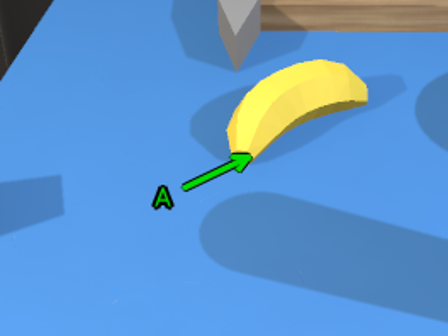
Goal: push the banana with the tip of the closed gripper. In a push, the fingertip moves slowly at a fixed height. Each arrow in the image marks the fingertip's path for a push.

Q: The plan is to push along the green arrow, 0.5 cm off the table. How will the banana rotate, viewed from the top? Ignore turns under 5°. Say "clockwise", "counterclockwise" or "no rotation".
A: no rotation
